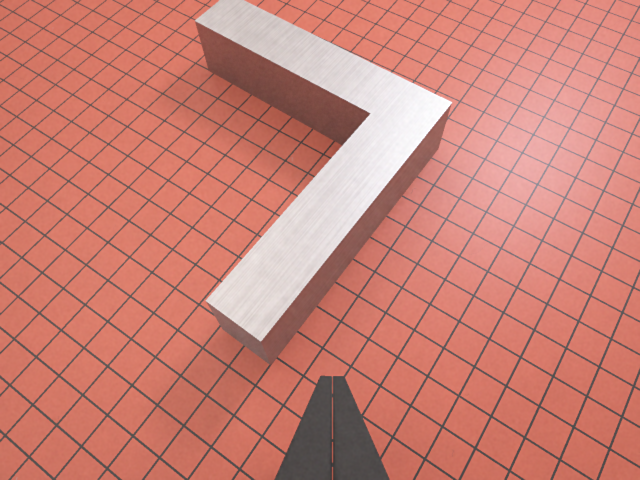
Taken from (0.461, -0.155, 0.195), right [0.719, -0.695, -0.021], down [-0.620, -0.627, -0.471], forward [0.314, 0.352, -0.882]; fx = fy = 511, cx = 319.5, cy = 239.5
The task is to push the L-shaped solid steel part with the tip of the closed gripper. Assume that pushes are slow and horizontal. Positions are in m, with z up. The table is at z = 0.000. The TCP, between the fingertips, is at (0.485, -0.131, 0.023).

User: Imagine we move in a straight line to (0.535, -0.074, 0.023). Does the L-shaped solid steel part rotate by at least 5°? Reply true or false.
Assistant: true
